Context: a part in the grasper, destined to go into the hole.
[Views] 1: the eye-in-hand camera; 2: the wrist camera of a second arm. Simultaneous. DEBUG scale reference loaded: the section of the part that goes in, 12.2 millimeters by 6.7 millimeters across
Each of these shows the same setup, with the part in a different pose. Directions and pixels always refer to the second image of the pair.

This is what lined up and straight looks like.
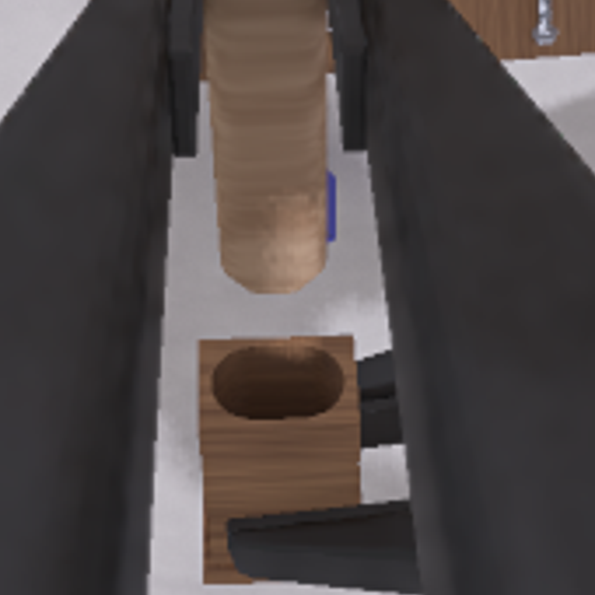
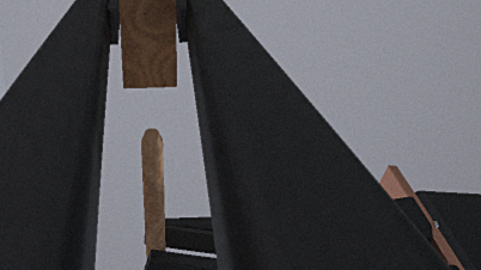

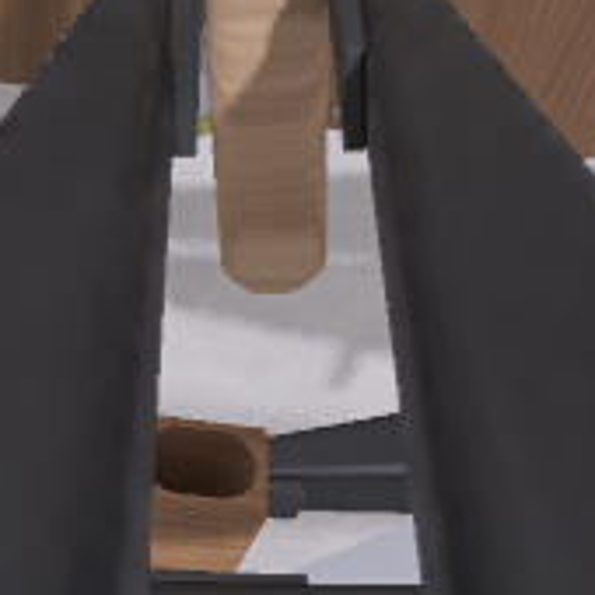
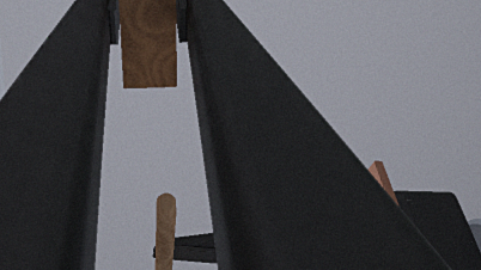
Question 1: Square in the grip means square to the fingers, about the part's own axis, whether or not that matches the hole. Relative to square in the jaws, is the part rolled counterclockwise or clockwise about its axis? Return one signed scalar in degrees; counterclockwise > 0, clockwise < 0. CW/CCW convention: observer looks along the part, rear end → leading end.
2
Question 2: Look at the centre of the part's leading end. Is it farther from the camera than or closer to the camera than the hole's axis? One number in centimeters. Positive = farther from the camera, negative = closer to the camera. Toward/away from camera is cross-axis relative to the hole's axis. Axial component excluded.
0.32
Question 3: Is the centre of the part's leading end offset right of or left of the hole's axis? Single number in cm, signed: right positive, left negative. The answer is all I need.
0.41
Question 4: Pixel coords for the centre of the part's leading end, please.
(166, 201)

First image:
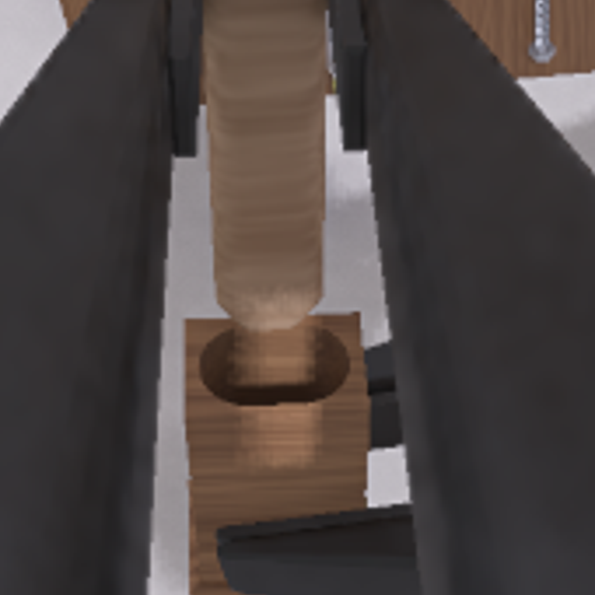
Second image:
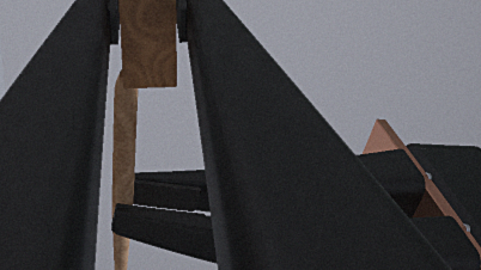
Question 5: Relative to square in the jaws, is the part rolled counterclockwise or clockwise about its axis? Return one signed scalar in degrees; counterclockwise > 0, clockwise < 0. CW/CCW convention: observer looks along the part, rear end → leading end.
4
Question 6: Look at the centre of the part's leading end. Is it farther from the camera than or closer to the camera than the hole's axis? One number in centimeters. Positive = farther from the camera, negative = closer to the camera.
0.04
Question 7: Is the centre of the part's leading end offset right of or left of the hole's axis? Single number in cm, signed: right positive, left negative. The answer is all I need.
-0.66
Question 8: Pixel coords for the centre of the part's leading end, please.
(126, 73)

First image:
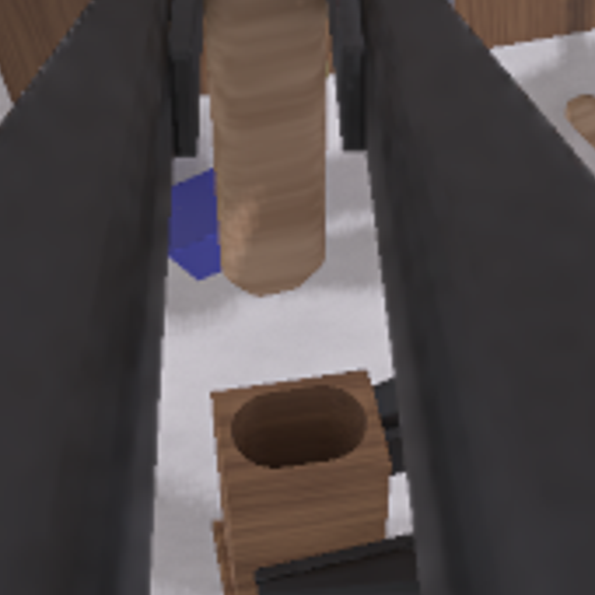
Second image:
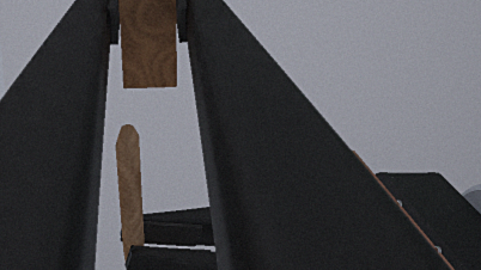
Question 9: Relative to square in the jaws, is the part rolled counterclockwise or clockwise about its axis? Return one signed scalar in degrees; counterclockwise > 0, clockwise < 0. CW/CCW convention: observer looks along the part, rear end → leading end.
14
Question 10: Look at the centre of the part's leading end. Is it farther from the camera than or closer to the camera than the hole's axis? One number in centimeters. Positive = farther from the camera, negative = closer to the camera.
0.16
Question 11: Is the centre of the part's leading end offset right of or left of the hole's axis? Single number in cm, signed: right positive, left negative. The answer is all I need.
-0.76
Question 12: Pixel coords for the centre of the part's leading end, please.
(126, 130)
